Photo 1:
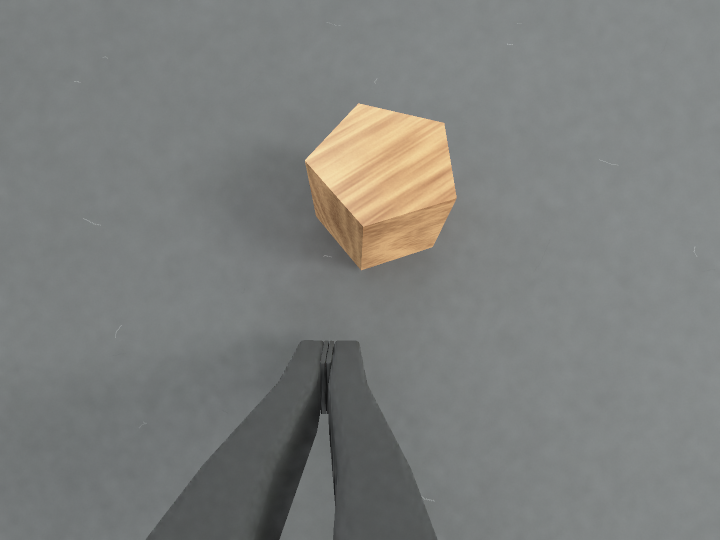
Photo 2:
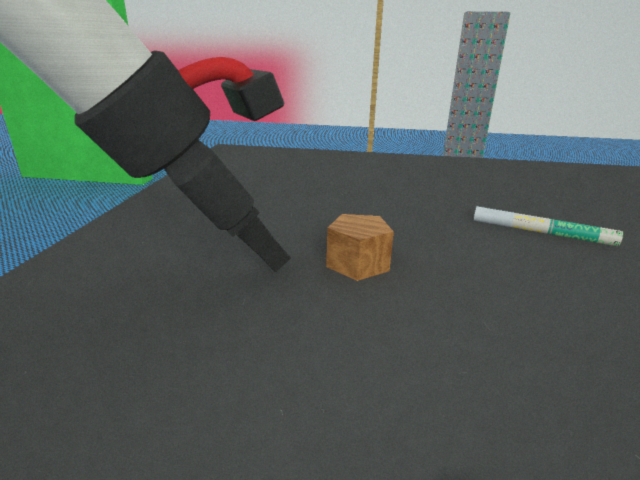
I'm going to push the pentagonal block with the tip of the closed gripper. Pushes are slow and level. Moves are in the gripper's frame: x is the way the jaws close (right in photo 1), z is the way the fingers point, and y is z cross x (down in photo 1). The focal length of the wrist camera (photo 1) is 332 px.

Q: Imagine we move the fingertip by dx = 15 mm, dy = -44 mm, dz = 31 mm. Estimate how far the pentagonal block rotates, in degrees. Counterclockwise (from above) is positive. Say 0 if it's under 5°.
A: 0

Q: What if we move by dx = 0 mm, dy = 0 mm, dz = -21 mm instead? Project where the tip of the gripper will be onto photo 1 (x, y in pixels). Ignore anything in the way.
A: (325, 399)

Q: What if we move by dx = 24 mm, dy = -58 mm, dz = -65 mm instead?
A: (468, 206)
